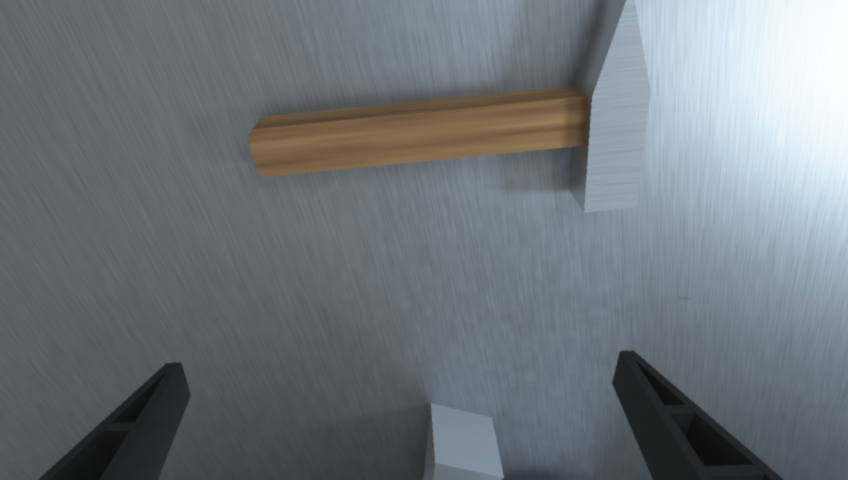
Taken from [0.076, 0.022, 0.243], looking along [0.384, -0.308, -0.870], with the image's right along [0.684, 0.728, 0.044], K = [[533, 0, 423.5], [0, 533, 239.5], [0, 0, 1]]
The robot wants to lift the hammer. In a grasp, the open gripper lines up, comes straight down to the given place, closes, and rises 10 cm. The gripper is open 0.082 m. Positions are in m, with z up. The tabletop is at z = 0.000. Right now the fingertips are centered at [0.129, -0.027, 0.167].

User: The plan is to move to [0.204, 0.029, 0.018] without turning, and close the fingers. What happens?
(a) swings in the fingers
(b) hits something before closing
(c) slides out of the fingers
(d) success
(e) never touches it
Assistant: d

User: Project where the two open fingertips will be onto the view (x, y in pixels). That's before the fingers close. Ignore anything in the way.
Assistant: [515, 163] and [693, 161]
